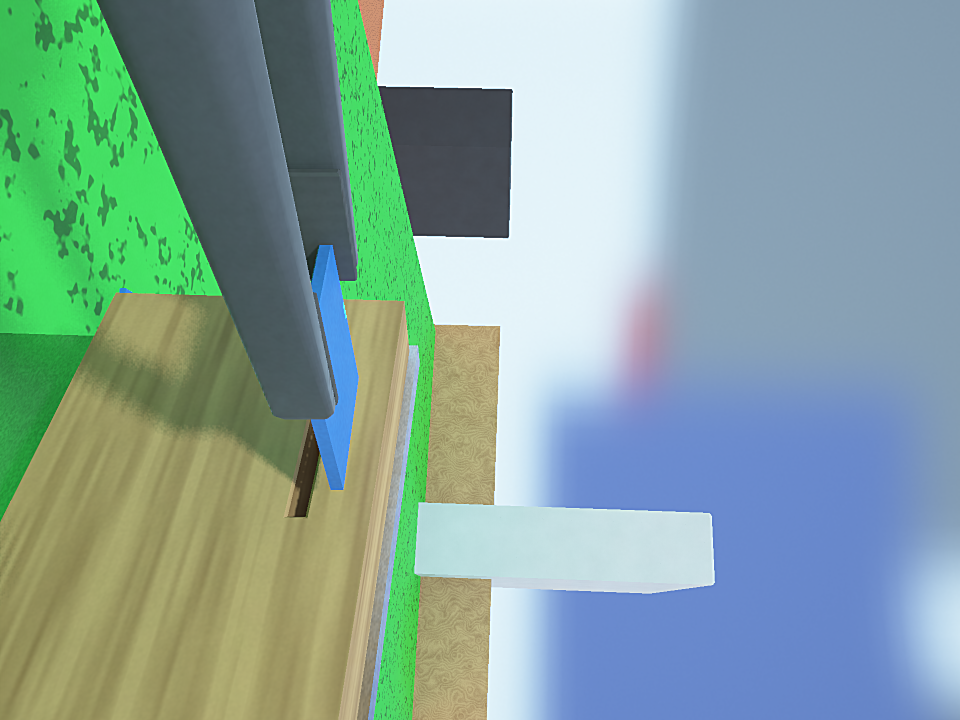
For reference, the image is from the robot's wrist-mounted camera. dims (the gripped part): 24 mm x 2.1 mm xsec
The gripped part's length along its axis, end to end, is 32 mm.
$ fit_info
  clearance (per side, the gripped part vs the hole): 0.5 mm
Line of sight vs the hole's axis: 37°
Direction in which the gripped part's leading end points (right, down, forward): [0.01, 0.67, 0.74]
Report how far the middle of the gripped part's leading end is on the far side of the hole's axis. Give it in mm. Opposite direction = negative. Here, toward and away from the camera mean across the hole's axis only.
-2.6
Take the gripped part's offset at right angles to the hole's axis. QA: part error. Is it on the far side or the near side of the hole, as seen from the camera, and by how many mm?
Near side, 2.6 mm
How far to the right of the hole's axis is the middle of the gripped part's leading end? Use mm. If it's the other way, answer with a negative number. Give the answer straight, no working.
7.0
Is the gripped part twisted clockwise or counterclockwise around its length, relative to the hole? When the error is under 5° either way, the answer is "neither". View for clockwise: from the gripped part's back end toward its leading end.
neither
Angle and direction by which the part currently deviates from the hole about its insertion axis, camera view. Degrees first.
2° counterclockwise
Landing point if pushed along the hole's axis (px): (350, 456)
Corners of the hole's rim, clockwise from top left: (314, 400), (330, 401), (305, 515), (287, 515)
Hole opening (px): (309, 454)
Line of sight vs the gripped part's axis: 38°
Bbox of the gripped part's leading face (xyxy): [330, 378, 358, 490]
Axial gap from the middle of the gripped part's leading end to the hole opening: 7.5 mm
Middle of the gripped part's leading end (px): (345, 431)
